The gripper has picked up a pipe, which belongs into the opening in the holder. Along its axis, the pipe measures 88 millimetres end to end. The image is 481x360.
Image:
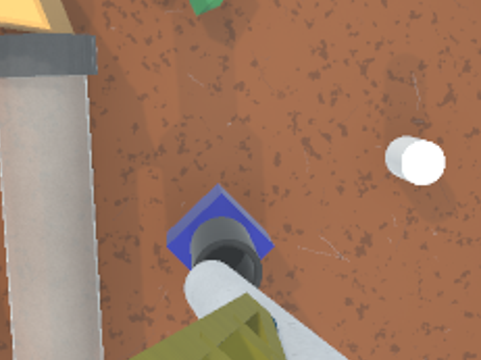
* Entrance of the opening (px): (227,273)
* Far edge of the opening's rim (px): (233,298)
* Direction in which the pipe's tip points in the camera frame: [-0.20, 0.05, 0.98]
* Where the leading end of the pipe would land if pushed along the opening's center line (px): (209,278)
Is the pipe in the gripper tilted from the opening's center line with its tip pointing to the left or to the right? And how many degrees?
Left, 8°
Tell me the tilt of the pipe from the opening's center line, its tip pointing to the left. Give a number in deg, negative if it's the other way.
8
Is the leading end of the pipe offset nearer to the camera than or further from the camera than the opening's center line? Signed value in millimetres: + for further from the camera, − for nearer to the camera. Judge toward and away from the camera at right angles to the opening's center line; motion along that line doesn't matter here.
0
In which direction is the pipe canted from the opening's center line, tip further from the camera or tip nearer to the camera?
Further
